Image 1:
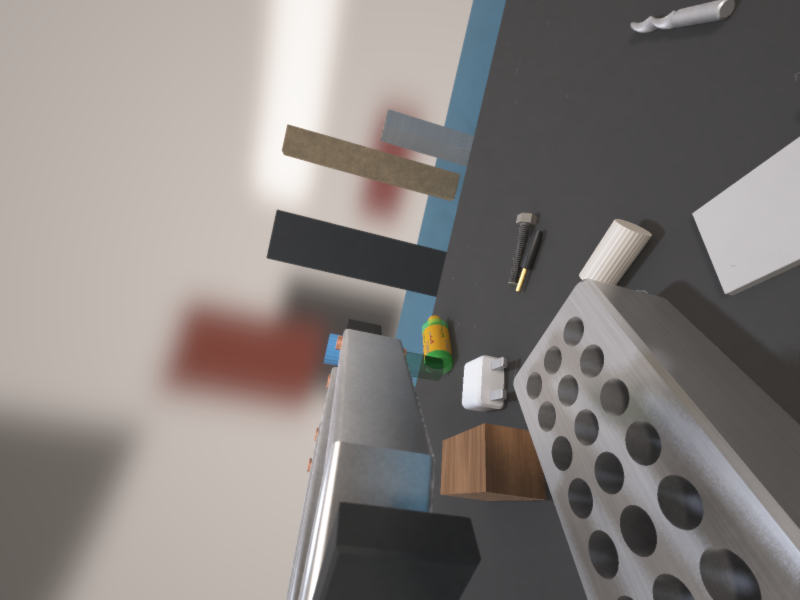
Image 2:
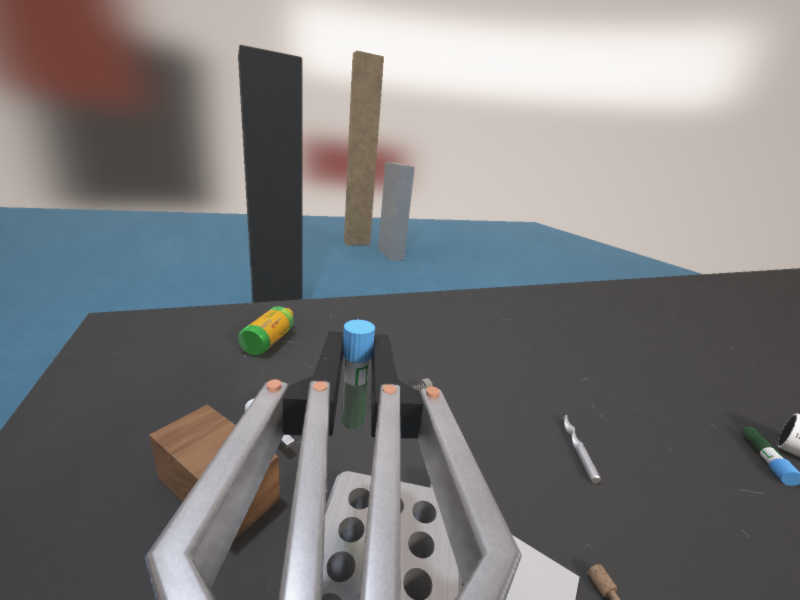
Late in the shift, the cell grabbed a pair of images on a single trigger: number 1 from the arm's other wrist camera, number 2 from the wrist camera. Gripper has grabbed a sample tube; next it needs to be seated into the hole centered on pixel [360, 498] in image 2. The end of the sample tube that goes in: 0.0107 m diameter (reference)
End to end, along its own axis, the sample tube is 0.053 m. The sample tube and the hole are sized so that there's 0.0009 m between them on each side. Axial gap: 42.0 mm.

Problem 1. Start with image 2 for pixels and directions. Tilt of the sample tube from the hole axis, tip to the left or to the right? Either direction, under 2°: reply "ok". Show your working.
Tip at (352, 422)
50 mm back along its center line: (359, 332)
If it were straight, that would be at (359, 332)
The difference has a component of 0.0 px to the right
At about 2.31 px/mm, that's 0.0 / 2.31 = 0.0 mm
Its rear end leans asin(0.0 / 50) = 0° that way
Final answer: ok
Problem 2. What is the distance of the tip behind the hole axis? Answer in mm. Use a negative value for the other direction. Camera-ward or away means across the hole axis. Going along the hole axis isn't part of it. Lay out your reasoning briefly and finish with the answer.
Image 2: tip at (352, 422), hole at (360, 498)
Image 1: tip at (440, 369), hole at (534, 385)
Let g be the gap along the axis, d the offset away from image 2's camera, and s the offset to the right in image 2
s ≈ -6.6 mm
In image 2 it looks 32.2 mm out along the axis: 0.62 g + 0.79 d + 0.02 s = 32.2
In image 1 it looks 41.2 mm out along the axis: 0.85 g + 0.44 d - 0.28 s = 41.2
Solving: g = 42.3 mm, d = 7.7 mm
Final answer: 7.7
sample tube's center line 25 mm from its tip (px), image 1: (387, 359)
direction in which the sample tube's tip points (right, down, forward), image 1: [0.96, 0.21, 0.17]
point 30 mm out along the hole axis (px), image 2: (363, 454)
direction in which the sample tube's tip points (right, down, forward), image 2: [-0.11, 0.92, 0.39]
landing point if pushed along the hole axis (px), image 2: (348, 484)
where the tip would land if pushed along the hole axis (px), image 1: (521, 385)
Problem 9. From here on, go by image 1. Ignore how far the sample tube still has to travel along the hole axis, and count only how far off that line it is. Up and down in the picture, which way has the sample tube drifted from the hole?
Down
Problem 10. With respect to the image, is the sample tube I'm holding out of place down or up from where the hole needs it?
down
